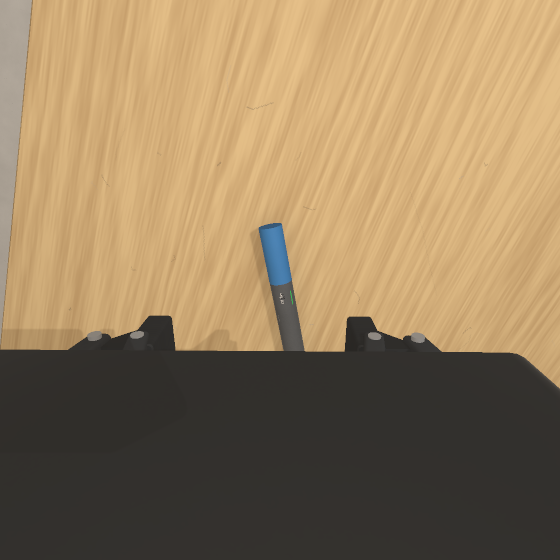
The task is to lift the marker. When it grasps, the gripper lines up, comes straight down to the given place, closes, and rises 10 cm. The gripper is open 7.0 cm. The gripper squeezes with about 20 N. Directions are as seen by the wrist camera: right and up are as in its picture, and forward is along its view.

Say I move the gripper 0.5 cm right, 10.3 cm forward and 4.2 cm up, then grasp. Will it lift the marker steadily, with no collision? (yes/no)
yes

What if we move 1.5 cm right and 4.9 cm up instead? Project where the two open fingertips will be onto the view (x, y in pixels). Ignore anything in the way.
(212, 222) and (382, 222)

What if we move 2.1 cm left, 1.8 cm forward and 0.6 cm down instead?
(142, 347) and (293, 348)

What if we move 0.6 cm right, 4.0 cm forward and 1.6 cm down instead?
(208, 359) and (343, 360)

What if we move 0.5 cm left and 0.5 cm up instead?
(162, 329) and (332, 330)

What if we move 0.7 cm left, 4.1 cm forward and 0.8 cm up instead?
(185, 313) and (318, 314)

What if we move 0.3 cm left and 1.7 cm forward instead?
(178, 335) and (330, 335)

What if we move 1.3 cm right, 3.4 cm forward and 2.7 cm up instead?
(219, 275) and (357, 276)
